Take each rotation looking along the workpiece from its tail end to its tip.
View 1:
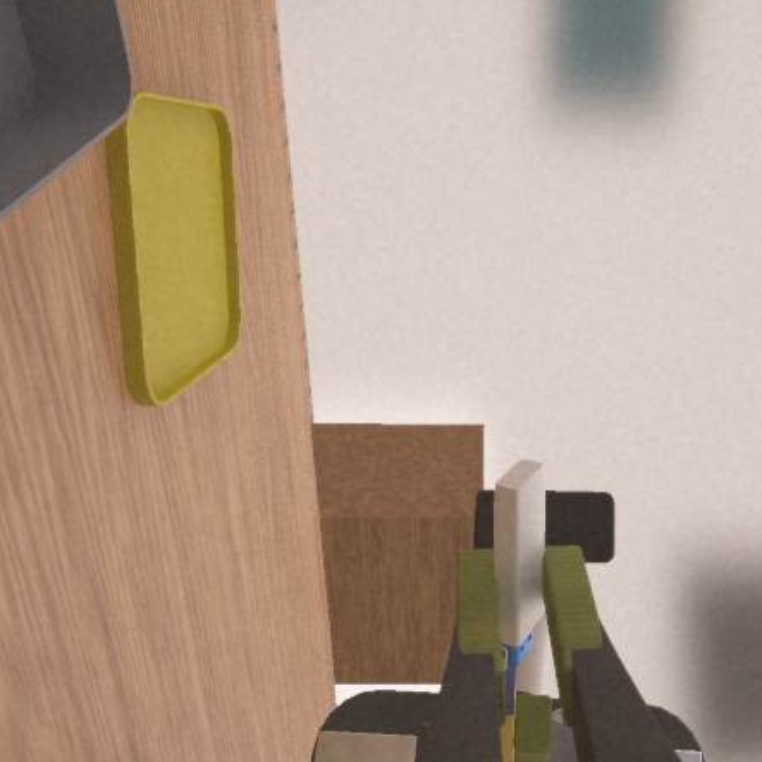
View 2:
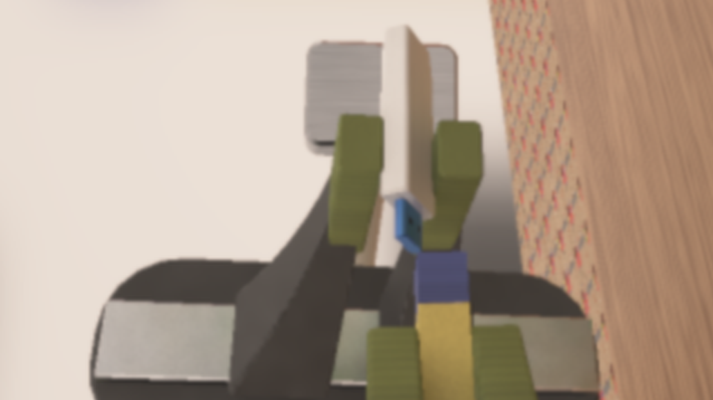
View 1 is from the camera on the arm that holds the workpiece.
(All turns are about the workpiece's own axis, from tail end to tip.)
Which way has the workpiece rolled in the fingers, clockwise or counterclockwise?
clockwise
